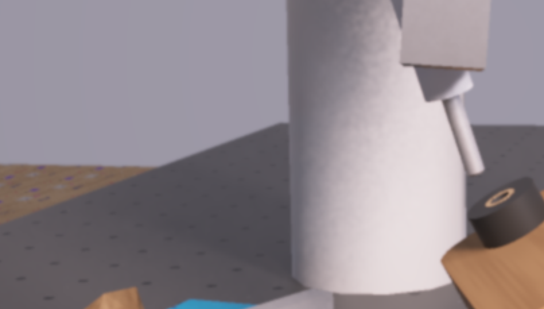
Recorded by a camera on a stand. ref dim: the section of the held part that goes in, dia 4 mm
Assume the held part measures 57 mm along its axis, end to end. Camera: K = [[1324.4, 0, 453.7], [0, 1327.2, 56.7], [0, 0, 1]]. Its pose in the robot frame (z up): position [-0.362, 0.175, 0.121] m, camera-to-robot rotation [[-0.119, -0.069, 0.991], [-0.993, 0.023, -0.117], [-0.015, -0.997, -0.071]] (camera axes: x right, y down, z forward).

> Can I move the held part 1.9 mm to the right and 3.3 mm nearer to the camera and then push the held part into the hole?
Not yet. Tilt the held part's back end 11° to the left, pivoting on its tip. Then make that move, and guide it straight in.
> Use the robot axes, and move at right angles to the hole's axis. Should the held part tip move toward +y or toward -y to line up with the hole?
-y
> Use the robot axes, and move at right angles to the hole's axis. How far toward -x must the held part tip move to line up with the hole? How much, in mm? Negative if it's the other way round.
3.4
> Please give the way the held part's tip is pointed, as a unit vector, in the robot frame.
[0.05, -0.31, -0.95]
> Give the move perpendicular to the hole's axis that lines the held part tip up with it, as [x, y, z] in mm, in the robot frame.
[-3.4, -1.5, 0.7]
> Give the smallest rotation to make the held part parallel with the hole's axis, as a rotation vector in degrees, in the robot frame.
[-11, 1, -1]
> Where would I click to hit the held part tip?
[475, 173]
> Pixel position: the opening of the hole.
[499, 197]
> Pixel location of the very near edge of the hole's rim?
[501, 200]
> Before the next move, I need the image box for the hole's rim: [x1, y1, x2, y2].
[490, 192, 509, 203]
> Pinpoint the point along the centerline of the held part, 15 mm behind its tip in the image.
[453, 106]
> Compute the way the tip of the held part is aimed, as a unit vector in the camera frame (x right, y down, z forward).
[0.31, 0.94, 0.15]
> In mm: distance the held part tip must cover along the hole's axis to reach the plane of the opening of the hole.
6.1 mm
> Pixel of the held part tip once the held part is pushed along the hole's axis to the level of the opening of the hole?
[490, 198]
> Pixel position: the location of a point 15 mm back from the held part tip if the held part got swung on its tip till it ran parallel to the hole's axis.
[440, 112]
